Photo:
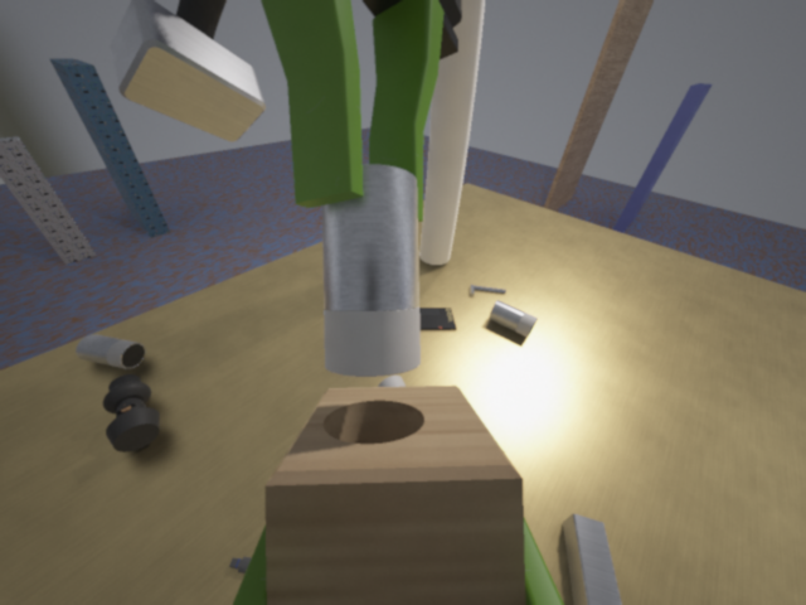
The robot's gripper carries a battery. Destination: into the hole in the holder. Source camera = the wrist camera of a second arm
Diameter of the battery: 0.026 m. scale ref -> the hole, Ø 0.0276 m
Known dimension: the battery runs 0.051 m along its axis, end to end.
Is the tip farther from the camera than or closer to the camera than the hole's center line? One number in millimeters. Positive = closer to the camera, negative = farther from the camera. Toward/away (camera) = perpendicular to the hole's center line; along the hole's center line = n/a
0.0
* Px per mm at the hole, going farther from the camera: 1.5
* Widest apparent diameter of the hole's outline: 101 px
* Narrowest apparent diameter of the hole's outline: 43 px
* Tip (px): (373, 364)
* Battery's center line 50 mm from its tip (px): (369, 182)
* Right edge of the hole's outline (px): (423, 416)
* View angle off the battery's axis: 76°
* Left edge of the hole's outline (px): (323, 421)
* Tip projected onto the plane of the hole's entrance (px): (374, 418)
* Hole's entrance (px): (374, 418)
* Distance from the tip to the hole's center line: 0.0 mm
